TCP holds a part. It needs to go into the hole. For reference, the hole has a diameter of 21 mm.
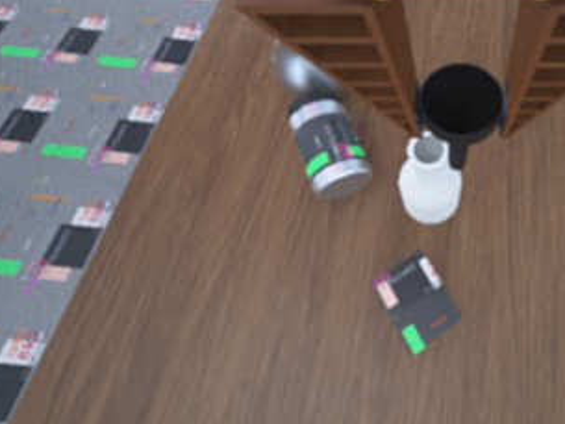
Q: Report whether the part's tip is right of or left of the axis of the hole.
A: right
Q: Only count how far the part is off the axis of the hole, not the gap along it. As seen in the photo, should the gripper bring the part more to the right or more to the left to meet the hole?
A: It should bring it more to the left.
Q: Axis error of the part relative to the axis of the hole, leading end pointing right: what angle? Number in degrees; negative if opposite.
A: 0.8
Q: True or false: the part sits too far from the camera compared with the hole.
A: False
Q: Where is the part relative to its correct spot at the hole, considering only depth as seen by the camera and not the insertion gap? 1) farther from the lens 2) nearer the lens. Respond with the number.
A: 2
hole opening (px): (428, 149)
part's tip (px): (456, 162)
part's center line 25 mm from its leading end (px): (458, 147)
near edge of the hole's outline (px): (428, 164)
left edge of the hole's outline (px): (412, 149)
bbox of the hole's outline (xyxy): [412, 135, 444, 164]
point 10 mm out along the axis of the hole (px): (428, 143)
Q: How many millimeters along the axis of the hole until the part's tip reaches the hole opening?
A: Hard to tell at this size: about 0 to 20 mm. A closer look would help.
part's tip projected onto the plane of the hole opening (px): (456, 164)
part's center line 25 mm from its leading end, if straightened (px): (458, 146)
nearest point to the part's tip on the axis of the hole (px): (428, 148)
